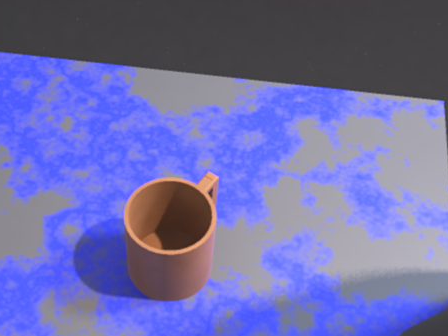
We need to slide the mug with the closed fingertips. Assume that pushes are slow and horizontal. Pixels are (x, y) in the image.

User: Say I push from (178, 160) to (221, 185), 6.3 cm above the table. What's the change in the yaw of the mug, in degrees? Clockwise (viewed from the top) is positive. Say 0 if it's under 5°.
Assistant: 24
